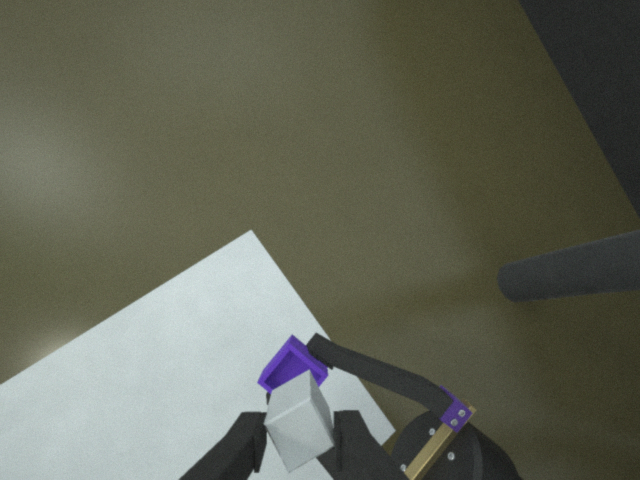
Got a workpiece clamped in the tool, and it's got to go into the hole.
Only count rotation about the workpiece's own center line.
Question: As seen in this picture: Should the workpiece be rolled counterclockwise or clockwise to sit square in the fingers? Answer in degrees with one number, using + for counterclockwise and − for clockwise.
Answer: -28

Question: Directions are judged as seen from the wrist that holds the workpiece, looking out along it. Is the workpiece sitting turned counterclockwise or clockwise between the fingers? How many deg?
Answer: Counterclockwise, 28°

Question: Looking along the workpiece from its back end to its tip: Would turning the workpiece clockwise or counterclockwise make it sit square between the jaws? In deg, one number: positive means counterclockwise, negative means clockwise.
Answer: -28

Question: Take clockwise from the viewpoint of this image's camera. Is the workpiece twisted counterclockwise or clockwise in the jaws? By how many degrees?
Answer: Counterclockwise, 28°
